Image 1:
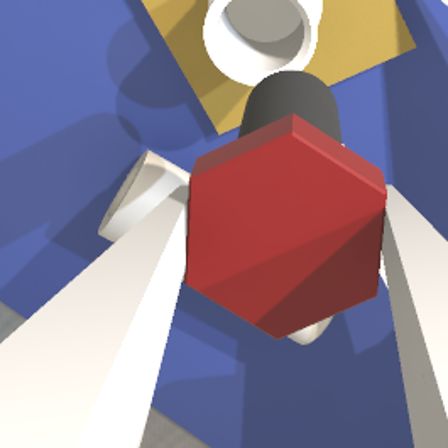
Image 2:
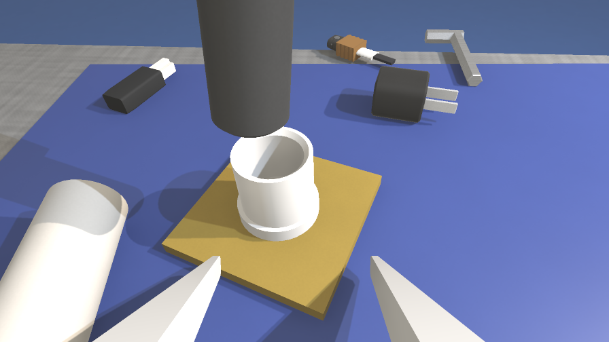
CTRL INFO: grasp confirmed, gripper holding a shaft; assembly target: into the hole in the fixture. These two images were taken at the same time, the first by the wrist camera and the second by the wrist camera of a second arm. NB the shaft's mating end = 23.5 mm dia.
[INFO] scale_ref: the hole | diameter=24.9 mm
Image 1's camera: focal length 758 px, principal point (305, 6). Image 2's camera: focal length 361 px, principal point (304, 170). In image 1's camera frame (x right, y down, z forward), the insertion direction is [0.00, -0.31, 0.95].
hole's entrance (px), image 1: (260, 34)
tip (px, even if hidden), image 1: (291, 112)
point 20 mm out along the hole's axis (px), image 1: (256, 60)
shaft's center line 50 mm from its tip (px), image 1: (286, 198)
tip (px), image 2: (251, 119)
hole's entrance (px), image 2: (271, 152)
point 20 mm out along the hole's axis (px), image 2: (266, 110)
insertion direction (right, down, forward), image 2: [0.04, 0.70, 0.72]
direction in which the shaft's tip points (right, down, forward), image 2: [-0.06, 0.75, 0.66]
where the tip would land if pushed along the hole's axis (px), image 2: (261, 179)
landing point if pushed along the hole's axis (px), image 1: (293, 70)
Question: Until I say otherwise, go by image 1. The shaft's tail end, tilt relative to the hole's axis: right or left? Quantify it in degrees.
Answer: left, 1°
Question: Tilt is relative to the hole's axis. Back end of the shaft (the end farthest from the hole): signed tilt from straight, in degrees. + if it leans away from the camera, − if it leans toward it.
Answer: -7°
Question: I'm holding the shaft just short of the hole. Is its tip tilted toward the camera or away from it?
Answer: Away from the camera.
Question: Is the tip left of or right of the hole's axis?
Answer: right
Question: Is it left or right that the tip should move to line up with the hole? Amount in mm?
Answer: left, 10.4 mm
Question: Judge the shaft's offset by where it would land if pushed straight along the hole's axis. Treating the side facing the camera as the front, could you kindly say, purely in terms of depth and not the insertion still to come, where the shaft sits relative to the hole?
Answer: Behind it
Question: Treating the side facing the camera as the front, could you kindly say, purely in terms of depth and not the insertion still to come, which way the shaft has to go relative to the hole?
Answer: Toward the front
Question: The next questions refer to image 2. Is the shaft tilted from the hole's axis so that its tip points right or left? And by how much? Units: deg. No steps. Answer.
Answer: left, 6°
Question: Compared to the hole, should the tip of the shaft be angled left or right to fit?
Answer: Right.
